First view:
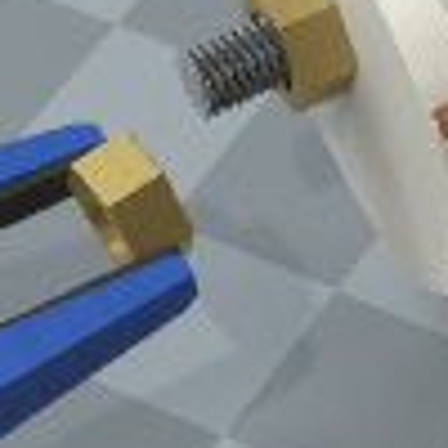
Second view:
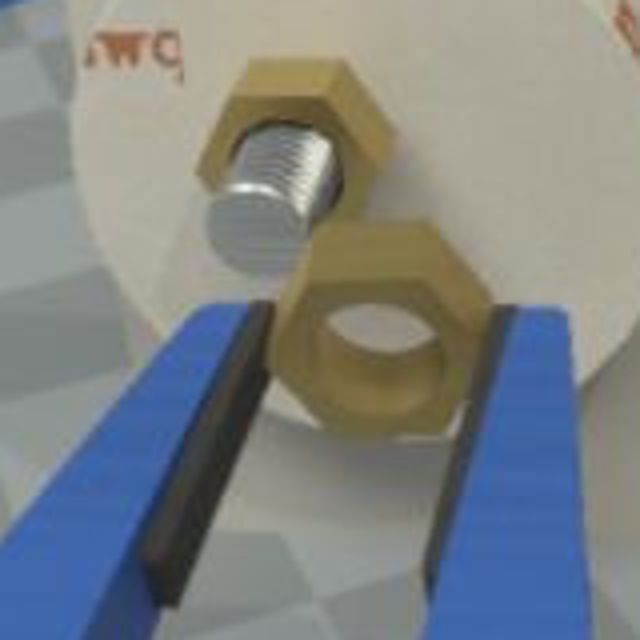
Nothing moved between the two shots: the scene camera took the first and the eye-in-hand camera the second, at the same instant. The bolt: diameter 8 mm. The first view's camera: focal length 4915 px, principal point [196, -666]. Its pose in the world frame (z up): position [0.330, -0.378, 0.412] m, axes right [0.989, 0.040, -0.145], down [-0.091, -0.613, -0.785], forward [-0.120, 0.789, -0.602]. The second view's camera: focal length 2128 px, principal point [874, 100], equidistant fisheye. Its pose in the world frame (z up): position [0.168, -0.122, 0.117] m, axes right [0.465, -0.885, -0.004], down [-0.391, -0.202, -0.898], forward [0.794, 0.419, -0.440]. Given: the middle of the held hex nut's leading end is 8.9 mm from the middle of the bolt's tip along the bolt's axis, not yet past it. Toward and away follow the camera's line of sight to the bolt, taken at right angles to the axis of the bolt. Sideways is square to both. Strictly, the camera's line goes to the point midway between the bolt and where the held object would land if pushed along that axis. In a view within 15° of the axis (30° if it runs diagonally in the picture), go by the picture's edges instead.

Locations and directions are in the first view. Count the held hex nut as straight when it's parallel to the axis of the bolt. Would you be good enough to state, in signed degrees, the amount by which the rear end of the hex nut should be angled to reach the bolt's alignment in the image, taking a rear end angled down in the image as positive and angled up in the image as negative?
-8°

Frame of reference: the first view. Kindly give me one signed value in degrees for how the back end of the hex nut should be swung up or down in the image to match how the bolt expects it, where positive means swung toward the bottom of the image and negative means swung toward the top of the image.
-8°

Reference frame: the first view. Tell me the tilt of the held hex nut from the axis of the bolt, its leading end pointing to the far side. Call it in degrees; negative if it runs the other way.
0

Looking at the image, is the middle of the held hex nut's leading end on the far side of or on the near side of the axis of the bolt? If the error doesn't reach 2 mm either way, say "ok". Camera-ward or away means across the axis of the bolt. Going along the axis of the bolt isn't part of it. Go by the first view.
Near side

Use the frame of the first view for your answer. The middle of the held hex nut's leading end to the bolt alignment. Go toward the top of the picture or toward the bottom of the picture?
Up

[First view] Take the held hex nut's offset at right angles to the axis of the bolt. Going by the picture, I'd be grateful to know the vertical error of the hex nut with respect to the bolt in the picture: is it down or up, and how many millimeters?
Down, 8.2 mm

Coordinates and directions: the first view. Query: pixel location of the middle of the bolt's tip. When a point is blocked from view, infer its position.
[191, 86]

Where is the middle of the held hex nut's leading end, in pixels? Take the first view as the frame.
[159, 190]

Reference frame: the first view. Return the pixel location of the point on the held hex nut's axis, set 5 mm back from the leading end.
[118, 216]

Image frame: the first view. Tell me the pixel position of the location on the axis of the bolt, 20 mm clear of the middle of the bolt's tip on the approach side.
[16, 165]

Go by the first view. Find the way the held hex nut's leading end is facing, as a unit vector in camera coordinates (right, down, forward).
[0.83, -0.49, 0.28]

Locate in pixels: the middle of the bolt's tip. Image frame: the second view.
[255, 233]

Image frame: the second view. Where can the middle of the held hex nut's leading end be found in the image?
[384, 297]

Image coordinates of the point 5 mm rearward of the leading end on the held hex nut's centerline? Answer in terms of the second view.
[378, 343]

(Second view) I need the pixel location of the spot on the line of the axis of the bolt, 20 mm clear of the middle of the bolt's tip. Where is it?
[177, 389]

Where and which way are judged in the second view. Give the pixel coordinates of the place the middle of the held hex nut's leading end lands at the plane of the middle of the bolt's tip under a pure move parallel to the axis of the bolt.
[410, 231]

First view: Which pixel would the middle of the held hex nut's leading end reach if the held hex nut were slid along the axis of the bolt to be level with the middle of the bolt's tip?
[238, 154]

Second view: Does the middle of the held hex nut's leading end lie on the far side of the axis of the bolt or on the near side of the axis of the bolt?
Near side

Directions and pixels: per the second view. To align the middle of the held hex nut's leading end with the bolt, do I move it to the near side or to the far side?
Far side
